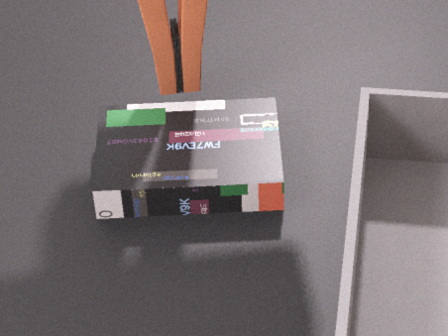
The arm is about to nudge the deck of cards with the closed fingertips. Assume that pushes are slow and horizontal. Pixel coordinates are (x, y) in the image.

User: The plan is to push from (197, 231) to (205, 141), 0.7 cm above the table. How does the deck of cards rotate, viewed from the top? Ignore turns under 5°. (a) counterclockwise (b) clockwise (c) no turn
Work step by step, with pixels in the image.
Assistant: In the image, it goes mostly up.
The center of mass is at (188, 156).
The push's line passes right of the center of mass.
Pushing up, right of the center of mass, turns it counterclockwise.
Answer: a
